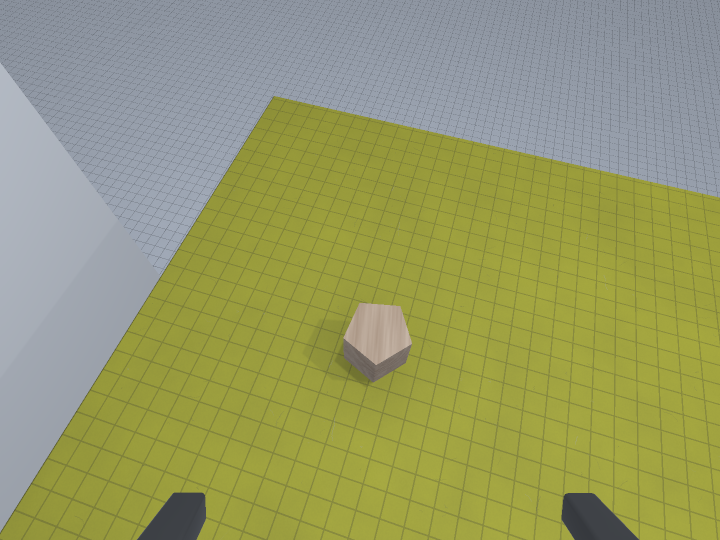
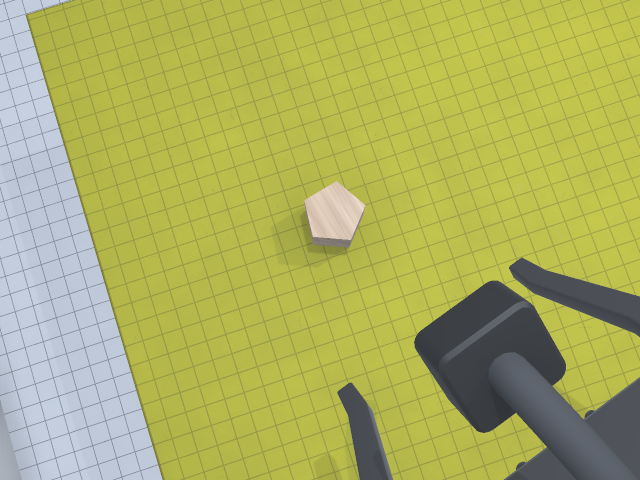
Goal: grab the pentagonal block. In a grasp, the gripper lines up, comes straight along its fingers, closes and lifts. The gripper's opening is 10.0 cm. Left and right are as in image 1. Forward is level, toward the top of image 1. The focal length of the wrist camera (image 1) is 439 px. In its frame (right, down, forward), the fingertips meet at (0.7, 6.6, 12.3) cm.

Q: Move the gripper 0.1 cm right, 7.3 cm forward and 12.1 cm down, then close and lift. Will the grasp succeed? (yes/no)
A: no

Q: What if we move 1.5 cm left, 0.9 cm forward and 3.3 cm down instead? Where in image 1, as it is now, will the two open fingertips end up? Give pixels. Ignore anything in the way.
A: (193, 481) and (475, 482)

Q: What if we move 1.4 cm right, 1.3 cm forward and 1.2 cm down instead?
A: (268, 461) and (581, 462)

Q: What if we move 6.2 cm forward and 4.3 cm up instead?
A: (201, 236) and (575, 241)
